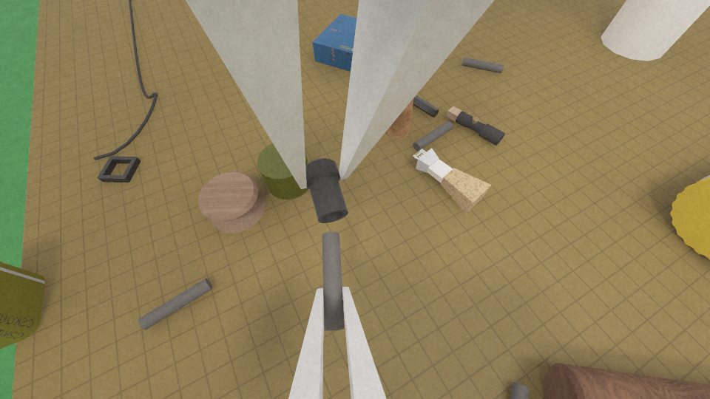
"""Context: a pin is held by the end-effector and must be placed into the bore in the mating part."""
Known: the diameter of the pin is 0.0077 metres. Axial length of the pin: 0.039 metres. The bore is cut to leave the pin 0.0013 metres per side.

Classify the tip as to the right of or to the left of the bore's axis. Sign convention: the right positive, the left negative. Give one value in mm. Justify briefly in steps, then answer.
Tip at (330, 235), bore at (333, 216)
Gap along the axis ≈ 7.1 mm
Pushed straight in, it lands at (326, 220)
Its miss has a component of 7.4 px to the left
Scale that way ≈ 2.24 px/mm
Offset = 7.4 / 2.24 = 3.3 mm
=> -3.3
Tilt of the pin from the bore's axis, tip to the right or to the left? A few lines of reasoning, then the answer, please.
Tip at (330, 235)
30 mm back along its center line: (333, 305)
If it were straight, that would be at (350, 303)
The difference has a component of 16.0 px to the left
At about 2.53 px/mm, that's 16.0 / 2.53 = 6.3 mm
Its rear end leans asin(6.3 / 30) = 12° that way, so its tip points to the right
=> right
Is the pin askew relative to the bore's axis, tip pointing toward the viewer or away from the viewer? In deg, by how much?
9° away
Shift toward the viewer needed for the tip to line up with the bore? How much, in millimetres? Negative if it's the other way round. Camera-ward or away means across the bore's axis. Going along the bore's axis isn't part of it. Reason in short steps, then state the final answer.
Tip at (330, 235), bore at (333, 216)
Gap along the axis ≈ 7.1 mm
Pushed straight in, it lands at (326, 220)
Its miss has a component of 1.9 px away from the viewer
Scale that way ≈ 0.72 px/mm
Offset = 1.9 / 0.72 = 2.6 mm
=> +2.6
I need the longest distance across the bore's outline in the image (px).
23
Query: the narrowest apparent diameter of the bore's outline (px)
7
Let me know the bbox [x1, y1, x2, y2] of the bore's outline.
[322, 211, 344, 221]
